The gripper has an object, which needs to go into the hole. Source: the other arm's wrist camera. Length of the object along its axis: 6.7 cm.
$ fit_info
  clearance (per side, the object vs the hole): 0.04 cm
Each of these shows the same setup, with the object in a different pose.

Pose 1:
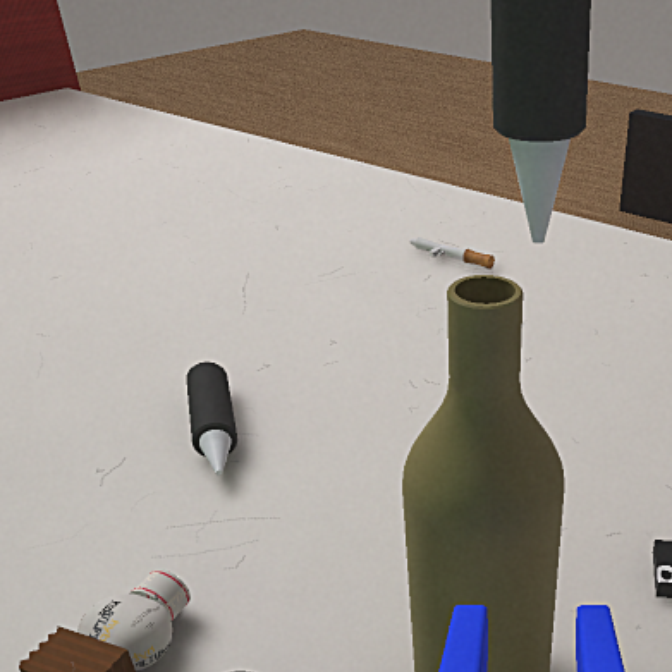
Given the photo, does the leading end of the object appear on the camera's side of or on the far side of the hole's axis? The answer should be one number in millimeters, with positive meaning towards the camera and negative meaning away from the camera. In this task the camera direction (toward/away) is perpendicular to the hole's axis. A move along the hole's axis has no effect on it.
3.4

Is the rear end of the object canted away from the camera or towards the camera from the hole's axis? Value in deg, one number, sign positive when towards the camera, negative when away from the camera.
-3

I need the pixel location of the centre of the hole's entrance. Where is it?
[485, 290]

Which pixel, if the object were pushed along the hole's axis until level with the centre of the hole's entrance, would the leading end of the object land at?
[535, 299]

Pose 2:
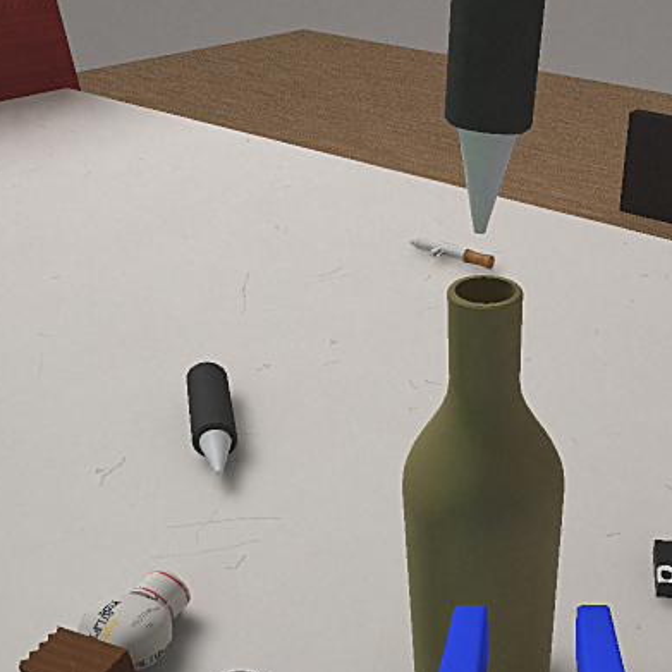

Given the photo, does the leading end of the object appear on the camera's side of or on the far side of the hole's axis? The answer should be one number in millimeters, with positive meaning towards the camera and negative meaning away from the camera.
-4.5

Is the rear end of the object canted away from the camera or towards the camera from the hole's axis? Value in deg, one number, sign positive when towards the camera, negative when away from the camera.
-6

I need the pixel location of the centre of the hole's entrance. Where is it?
[485, 290]

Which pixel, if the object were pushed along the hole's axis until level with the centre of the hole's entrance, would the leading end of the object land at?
[479, 280]

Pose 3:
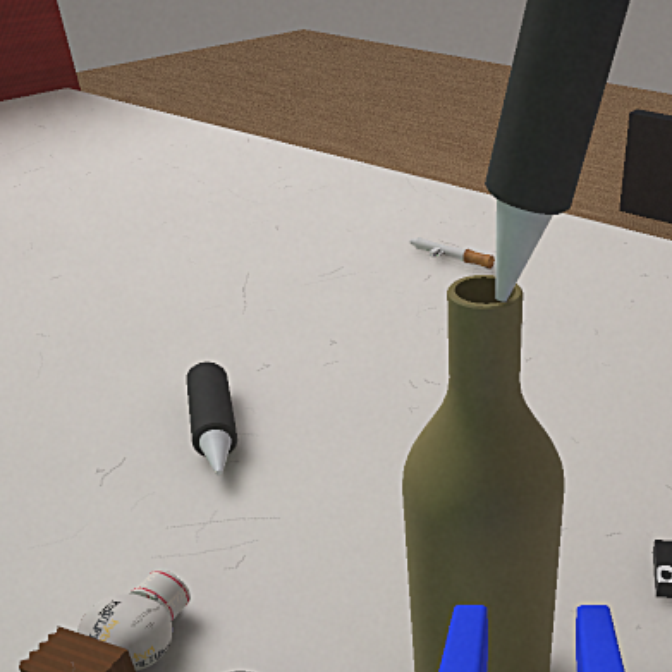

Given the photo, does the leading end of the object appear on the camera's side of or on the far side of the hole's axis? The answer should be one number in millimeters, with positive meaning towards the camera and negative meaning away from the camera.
4.6

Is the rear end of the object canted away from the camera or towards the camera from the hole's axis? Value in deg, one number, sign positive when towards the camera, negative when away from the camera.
-4

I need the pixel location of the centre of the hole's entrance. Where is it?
[485, 290]

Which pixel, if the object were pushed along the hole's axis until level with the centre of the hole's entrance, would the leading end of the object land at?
[501, 300]
